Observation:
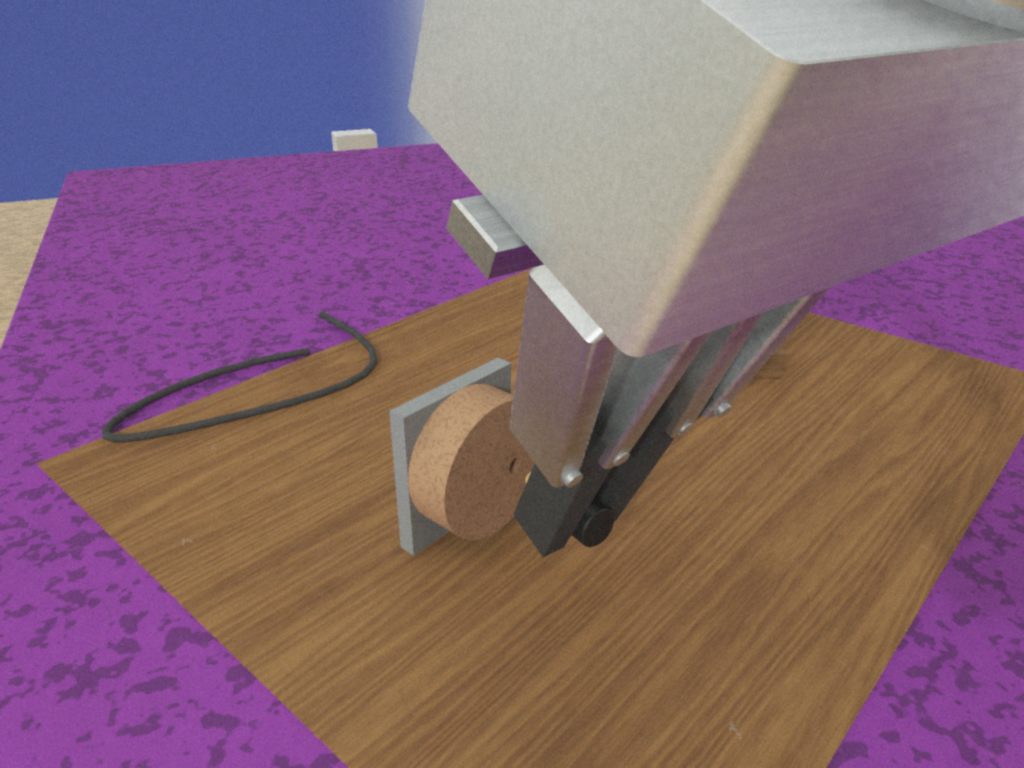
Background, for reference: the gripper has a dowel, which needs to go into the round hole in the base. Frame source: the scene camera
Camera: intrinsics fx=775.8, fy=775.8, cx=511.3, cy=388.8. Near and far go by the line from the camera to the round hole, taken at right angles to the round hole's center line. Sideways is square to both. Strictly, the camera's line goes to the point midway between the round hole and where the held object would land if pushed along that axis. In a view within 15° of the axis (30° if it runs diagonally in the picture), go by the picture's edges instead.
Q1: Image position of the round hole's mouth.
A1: (514, 465)
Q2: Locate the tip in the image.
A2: (531, 478)
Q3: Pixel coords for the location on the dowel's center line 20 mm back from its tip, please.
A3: (572, 509)
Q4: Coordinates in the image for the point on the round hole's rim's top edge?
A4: (518, 457)
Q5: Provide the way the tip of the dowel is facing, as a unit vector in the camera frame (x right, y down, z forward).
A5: [-0.60, -0.38, 0.70]
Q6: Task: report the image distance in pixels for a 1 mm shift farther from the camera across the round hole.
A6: 1.7
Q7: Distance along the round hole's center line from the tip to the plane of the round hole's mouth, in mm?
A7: 8.8 mm
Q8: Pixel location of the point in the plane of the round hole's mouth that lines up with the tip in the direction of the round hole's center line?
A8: (510, 467)
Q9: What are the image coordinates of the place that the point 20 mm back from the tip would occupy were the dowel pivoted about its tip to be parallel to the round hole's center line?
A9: (582, 503)
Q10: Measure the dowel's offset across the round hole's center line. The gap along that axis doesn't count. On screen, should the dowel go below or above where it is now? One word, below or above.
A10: above
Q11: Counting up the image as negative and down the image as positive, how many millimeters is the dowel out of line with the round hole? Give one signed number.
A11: +1.2 mm
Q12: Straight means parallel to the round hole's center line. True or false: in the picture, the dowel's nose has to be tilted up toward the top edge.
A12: False
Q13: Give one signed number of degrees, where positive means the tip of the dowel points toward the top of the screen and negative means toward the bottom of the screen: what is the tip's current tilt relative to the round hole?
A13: 8
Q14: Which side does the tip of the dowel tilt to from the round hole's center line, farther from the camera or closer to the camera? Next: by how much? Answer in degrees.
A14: 9° farther
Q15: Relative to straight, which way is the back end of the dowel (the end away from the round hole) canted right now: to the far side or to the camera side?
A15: Camera side
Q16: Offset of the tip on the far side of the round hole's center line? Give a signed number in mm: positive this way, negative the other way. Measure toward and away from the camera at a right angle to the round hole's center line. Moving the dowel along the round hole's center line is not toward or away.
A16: -1.6
